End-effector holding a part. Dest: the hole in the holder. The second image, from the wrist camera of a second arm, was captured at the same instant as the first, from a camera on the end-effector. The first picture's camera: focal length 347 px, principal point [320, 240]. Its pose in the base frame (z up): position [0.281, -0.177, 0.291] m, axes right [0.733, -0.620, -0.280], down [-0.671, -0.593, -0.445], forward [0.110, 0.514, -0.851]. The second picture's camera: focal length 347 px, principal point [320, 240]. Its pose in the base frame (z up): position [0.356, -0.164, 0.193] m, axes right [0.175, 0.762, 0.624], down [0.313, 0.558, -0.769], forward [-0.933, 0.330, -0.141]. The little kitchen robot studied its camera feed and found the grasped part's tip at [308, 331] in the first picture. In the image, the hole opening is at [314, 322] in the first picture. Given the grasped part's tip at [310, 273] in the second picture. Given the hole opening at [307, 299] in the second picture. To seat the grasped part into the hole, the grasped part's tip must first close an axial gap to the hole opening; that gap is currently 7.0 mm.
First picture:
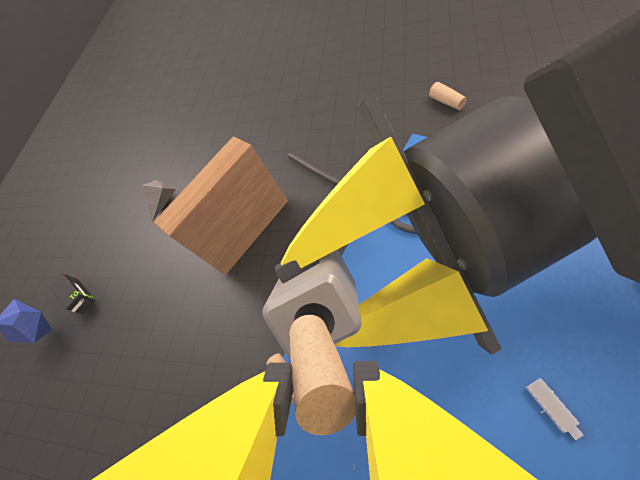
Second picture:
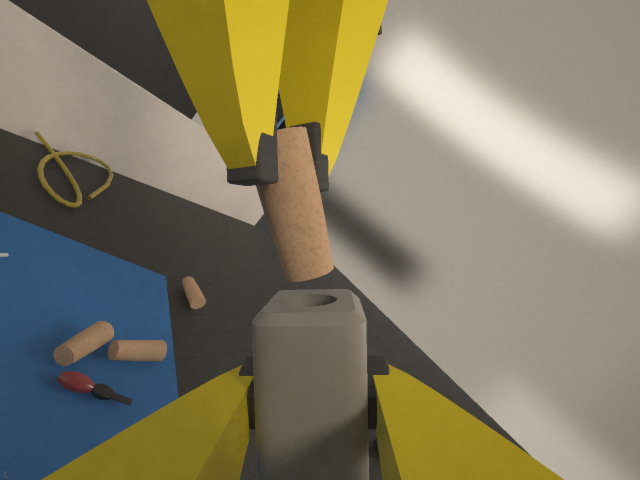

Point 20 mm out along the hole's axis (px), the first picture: [309, 349]
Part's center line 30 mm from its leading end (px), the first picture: [322, 391]
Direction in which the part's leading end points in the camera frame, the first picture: [-0.16, -0.31, 0.94]
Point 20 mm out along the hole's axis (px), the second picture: [305, 225]
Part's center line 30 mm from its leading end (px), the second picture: [282, 163]
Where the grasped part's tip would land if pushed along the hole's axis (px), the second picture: [310, 298]
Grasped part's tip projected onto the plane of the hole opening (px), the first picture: [309, 322]
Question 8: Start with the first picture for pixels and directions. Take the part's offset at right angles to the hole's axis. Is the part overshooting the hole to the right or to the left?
left
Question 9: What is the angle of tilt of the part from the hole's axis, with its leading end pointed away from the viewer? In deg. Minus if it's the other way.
-5
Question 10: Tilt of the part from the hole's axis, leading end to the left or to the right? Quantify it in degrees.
Left, 13°
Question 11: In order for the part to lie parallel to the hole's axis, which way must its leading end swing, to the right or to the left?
Right
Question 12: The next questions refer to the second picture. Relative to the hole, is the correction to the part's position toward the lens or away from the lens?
Toward the lens
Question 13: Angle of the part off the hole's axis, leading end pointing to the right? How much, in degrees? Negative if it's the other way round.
13
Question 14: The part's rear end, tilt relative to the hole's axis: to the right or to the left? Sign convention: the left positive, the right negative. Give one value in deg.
13
